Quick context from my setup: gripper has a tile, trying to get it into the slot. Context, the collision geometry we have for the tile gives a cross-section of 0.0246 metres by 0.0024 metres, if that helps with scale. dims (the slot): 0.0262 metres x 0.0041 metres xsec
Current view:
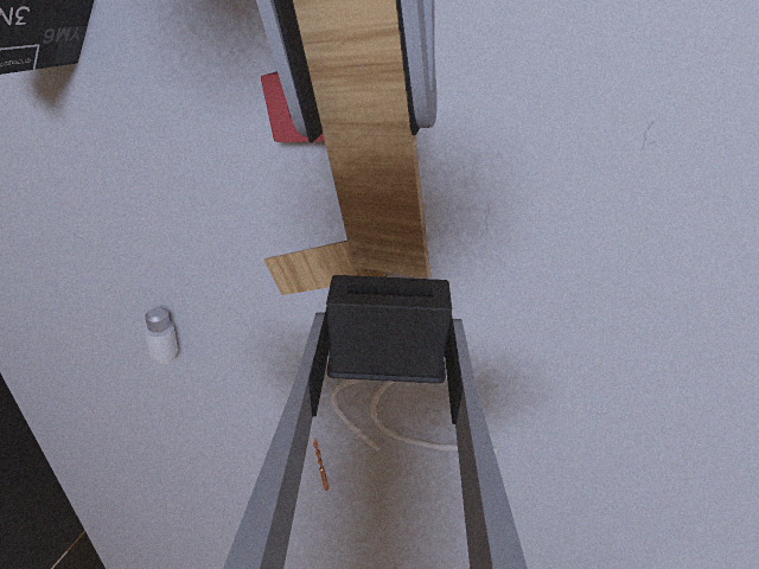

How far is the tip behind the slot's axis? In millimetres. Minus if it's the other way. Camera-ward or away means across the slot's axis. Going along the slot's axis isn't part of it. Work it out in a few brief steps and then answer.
Tip at (390, 270), slot at (389, 290)
Gap along the axis ≈ 5.9 mm
Pushed straight in, it lands at (390, 286)
Its miss has a component of 4.8 px away from the viewer
Scale that way ≈ 2.08 px/mm
Offset = 4.8 / 2.08 = 2.3 mm
Answer: +2.3
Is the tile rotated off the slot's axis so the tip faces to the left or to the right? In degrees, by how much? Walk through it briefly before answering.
Tip at (390, 270)
50 mm back along its center line: (360, 93)
If it were straight, that would be at (398, 93)
The difference has a component of 39.0 px to the left
At about 4.37 px/mm, that's 39.0 / 4.37 = 8.9 mm
Its tail end leans asin(8.9 / 50) = 10° that way, so its tip points to the right
Answer: 10° right
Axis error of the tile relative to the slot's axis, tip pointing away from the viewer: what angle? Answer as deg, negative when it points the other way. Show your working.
If it were straight, the tile would be seen about 53° from end-on
It's seen about 56° from end-on
Its tail end leans 56 - 53 = 3° away from the viewer, so its tip points toward the viewer
Answer: -3
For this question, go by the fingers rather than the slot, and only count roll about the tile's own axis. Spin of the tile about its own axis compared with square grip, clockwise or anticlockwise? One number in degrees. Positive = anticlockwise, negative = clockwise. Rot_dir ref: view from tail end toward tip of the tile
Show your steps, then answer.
Across its tip, its midline runs from (355, 264) to (429, 277)
Square in the fingers, that would run from (351, 269) to (431, 271)
So it's rolled about 13° clockwise
Answer: -13
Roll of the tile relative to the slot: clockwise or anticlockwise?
clockwise
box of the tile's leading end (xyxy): [353, 262, 430, 279]
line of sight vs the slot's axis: 51°
